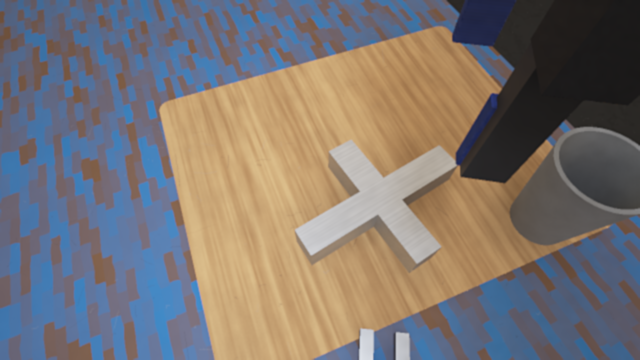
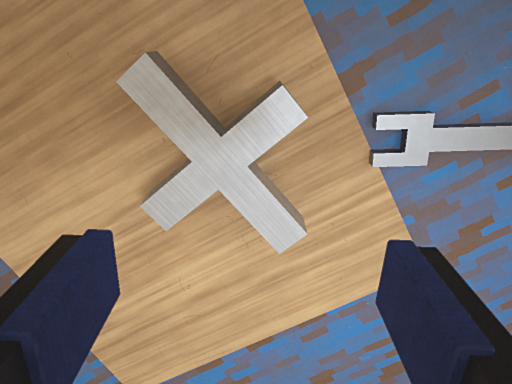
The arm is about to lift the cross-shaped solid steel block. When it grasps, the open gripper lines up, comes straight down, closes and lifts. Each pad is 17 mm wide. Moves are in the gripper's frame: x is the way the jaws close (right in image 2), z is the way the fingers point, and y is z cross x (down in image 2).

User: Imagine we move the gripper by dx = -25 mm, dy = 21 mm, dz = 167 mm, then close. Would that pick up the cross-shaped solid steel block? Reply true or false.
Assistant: true

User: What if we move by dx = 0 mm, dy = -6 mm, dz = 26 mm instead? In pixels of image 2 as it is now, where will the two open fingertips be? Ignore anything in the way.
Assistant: (144, 199) and (358, 207)

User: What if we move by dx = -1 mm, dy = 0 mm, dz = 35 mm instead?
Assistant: (150, 205) and (346, 212)

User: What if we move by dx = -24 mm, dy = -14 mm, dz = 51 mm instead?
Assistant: (98, 150) and (280, 157)

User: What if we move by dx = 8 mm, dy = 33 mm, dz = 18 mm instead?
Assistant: (172, 317) and (373, 323)

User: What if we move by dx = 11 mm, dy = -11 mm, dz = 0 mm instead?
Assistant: (159, 228) and (433, 237)

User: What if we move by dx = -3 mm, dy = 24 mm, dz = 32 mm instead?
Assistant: (146, 268) and (332, 274)
